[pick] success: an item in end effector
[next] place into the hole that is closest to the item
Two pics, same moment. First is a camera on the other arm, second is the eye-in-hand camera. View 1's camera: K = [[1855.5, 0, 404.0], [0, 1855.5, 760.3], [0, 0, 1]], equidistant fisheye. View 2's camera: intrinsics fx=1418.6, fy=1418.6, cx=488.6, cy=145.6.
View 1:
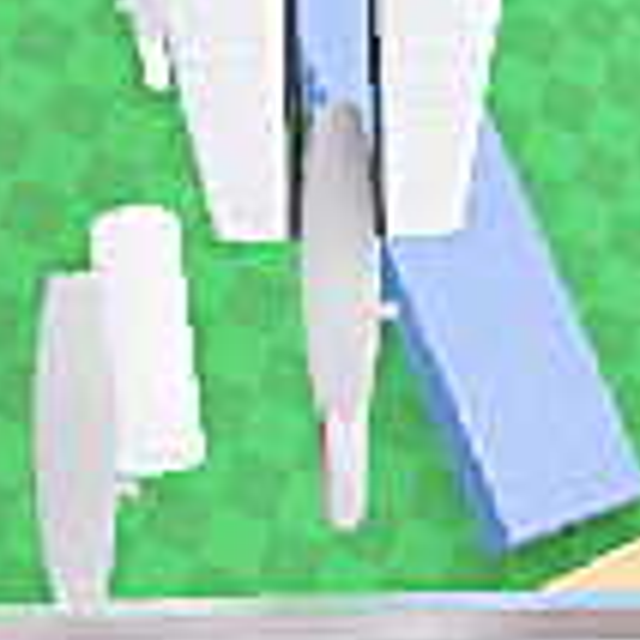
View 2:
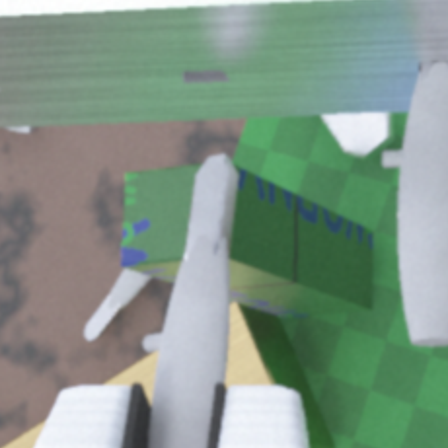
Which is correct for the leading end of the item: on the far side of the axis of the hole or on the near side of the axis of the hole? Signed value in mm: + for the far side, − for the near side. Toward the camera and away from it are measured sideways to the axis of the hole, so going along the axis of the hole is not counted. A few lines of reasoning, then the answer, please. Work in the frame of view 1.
View 1: tip at (344, 527), hole at (353, 600)
View 2: tip at (217, 157), hole at (204, 76)
Let g be the gap along the axis, d the offset away from view 1's camera, and s the offset to the right in view 1
s ≈ -0.7 mm
In view 1 it looks 6.5 mm out along the axis: 1.0 g + 0.08 d = 6.5
In view 2 it looks 7.9 mm out along the axis: 0.85 g + 0.51 d + 0.16 s = 7.9
Solving: g = 6.0 mm, d = 5.6 mm
Final answer: 5.6

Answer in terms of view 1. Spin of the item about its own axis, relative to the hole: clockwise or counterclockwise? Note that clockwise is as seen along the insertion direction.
Counterclockwise

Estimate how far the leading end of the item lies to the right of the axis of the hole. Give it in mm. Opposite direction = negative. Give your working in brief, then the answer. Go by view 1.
Tip at (344, 527), hole at (353, 600)
Gap along the axis ≈ 6.1 mm
Pushed straight in, it lands at (345, 596)
Its miss has a component of 7.8 px left
Scale that way ≈ 11.41 px/mm
Offset = 7.8 / 11.41 = 0.7 mm
Final answer: -0.7

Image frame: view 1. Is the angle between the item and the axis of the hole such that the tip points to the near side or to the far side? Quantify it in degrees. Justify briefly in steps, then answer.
If it were straight, the item would be seen about 88° from end-on
It's seen about 87° from end-on
Its back end leans 88 - 87 = 1° to the near side, so its tip points to the far side
Final answer: 1° to the far side
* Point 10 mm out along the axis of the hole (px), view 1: (351, 484)
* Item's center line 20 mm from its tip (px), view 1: (340, 303)
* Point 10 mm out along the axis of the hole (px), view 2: (193, 164)
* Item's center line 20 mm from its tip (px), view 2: (194, 342)
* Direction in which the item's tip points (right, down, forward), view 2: [0.01, -0.86, 0.51]
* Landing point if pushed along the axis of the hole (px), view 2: (224, 105)
